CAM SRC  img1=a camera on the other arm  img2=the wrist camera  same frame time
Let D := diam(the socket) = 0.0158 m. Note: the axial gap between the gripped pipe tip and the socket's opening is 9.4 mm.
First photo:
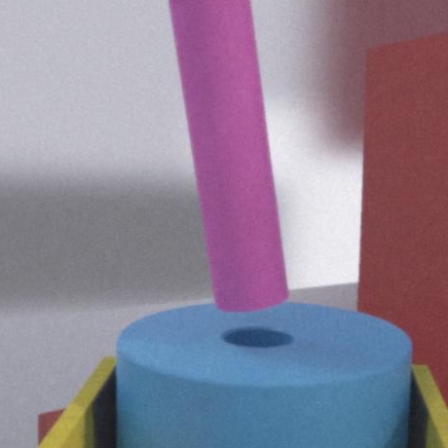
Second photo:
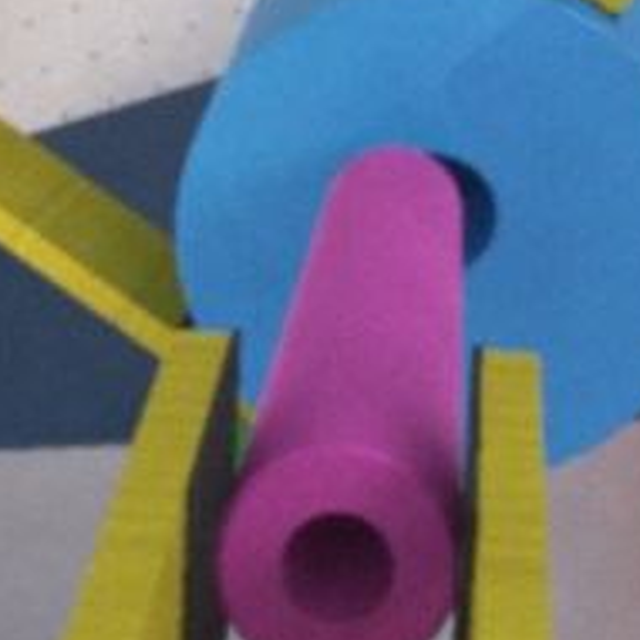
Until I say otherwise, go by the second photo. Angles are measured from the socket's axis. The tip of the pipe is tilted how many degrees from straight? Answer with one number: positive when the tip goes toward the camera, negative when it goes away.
-10°

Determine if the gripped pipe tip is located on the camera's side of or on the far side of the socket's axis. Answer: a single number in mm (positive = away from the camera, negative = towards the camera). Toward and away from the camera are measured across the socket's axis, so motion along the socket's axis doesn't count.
-3.7

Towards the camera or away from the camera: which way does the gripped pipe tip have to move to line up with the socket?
Away

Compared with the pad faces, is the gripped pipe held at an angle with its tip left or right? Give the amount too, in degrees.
0°

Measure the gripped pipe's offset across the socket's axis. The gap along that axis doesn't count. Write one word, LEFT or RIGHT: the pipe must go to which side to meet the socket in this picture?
RIGHT

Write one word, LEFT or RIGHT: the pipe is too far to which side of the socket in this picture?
LEFT
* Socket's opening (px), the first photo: (258, 336)
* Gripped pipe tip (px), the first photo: (252, 299)
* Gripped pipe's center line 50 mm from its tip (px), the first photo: (217, 54)
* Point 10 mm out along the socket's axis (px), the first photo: (259, 291)
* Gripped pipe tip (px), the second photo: (393, 213)
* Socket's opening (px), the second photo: (429, 217)
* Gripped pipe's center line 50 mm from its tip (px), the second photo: (375, 327)
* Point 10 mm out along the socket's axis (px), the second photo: (426, 250)
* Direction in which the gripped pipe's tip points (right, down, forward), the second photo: [-0.01, -0.07, 1.00]
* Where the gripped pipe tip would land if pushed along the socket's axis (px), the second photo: (397, 184)
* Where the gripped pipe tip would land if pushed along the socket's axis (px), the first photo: (251, 343)

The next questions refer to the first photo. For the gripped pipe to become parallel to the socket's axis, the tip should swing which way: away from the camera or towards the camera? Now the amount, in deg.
Towards, 4°
